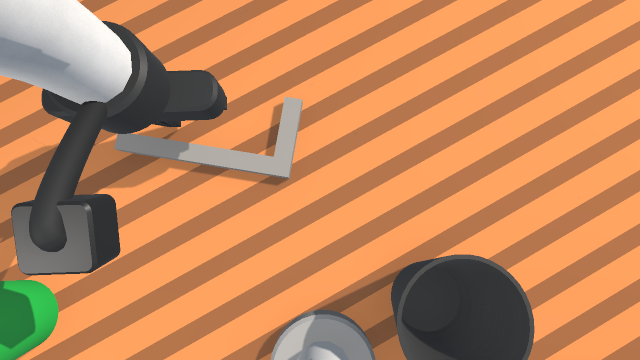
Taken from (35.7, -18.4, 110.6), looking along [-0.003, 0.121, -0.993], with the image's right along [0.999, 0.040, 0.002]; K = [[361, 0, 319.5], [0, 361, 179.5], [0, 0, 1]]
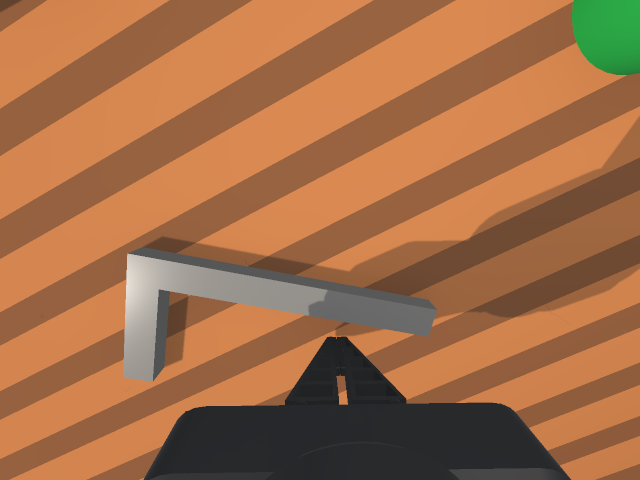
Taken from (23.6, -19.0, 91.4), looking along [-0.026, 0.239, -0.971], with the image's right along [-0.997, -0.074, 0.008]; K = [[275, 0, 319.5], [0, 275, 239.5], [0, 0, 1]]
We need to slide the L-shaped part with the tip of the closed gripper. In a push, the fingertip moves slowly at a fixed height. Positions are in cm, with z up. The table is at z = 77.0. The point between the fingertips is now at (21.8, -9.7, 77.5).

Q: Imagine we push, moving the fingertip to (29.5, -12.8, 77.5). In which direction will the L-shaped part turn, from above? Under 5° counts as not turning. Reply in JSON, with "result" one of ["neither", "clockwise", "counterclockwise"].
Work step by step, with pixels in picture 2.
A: The push goes from (336, 340) to (200, 281).
In picture 2, it goes mostly left.
The center of mass is at (248, 302).
The push's line passes through the center of mass.
Pushing left, through the center of mass, slides it with almost no turn.
Answer: {"result": "neither"}

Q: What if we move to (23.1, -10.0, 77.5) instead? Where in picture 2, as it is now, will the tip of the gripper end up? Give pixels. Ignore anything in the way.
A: (315, 333)

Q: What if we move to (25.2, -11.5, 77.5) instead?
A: (279, 308)
